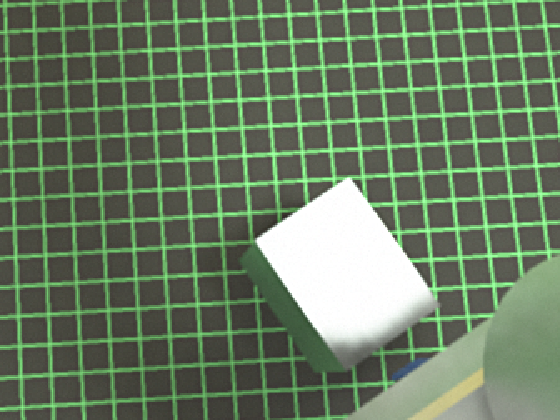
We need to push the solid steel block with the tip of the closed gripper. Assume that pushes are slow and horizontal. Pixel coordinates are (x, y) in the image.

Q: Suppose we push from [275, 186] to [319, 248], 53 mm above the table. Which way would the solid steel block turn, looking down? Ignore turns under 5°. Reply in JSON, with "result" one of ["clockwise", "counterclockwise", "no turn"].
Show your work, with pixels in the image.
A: In the image, it goes mostly down.
The center of mass is at [331, 281]. Projected to the push's height, it's at [339, 277].
The push's line passes through the center of mass.
Pushing down, through the center of mass, slides it with almost no turn.
Answer: {"result": "no turn"}
